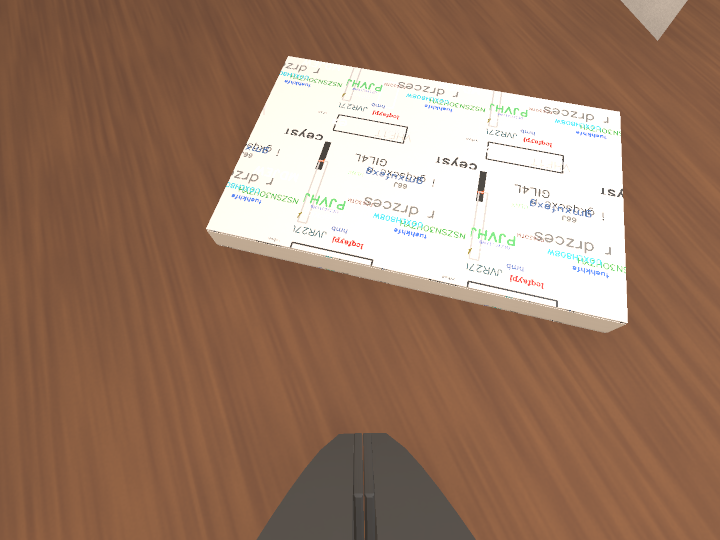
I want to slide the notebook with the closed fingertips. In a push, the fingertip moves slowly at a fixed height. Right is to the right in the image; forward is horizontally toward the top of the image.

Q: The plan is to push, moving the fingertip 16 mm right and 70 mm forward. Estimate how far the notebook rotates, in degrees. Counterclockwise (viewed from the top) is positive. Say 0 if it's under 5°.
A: 0

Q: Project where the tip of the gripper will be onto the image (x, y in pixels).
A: [409, 227]
